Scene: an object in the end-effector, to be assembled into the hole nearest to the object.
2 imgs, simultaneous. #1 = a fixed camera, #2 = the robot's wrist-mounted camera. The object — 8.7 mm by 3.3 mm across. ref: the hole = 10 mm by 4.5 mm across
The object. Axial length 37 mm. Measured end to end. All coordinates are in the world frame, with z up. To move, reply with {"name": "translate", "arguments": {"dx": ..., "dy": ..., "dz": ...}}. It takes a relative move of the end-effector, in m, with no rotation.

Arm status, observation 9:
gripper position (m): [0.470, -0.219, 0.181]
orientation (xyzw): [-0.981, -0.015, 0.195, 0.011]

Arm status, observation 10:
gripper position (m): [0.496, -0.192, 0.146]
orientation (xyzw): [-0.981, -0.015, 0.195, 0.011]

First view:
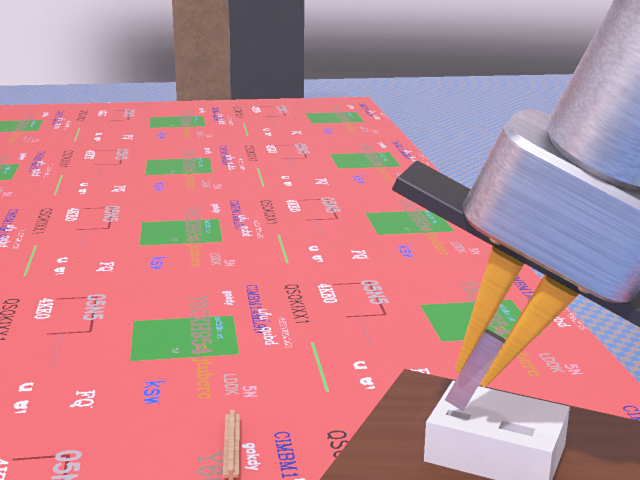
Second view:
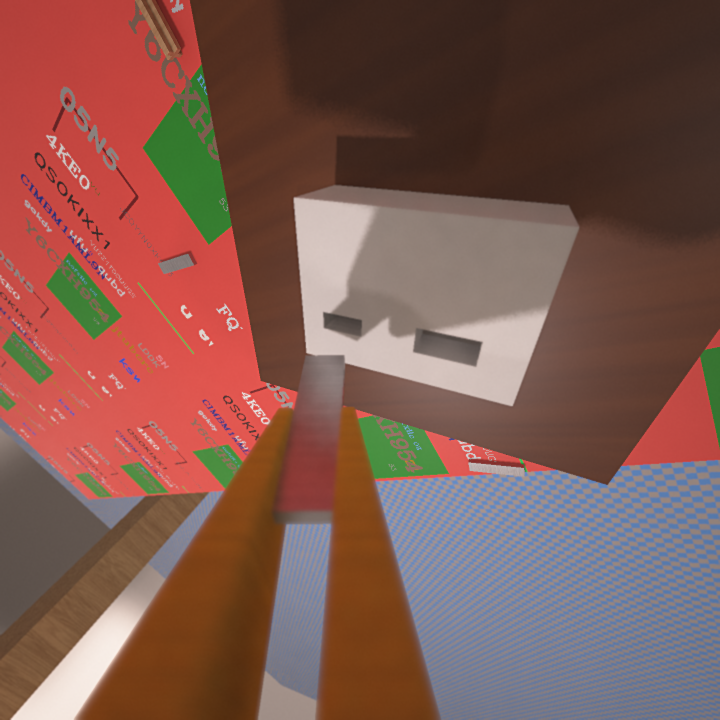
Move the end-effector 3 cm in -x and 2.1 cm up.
{"name": "translate", "arguments": {"dx": -0.030, "dy": 0.000, "dz": 0.021}}
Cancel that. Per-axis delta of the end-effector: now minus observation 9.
[0.026, 0.027, -0.035]
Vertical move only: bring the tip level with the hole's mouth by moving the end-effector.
{"name": "translate", "arguments": {"dx": 0.000, "dy": 0.000, "dz": -0.008}}
